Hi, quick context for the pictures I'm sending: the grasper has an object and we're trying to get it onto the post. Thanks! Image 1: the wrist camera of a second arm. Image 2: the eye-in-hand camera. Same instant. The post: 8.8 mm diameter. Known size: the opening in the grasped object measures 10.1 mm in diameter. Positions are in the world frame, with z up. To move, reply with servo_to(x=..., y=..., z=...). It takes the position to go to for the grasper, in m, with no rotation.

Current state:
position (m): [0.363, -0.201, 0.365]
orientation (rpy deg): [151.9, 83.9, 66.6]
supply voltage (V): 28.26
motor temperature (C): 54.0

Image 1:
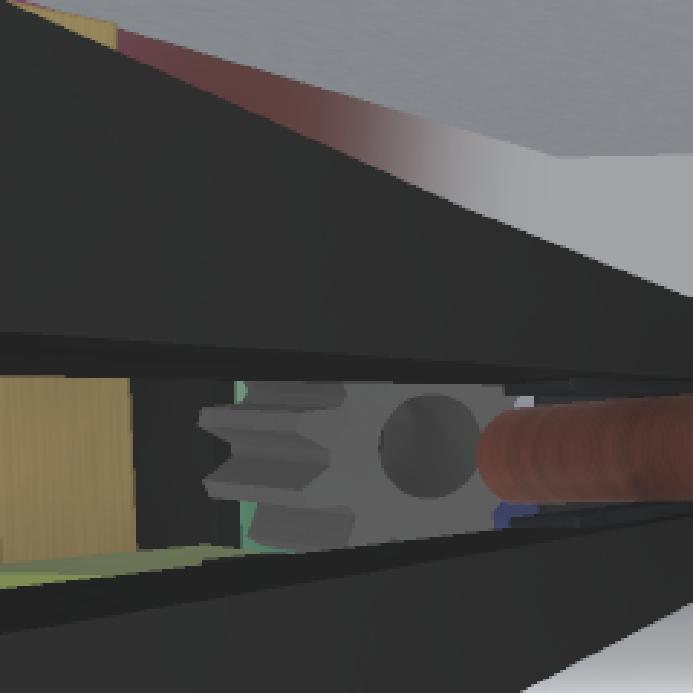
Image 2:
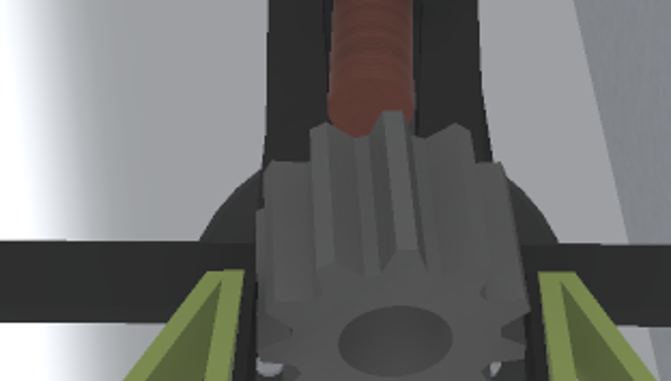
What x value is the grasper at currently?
0.363
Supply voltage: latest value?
28.26 V
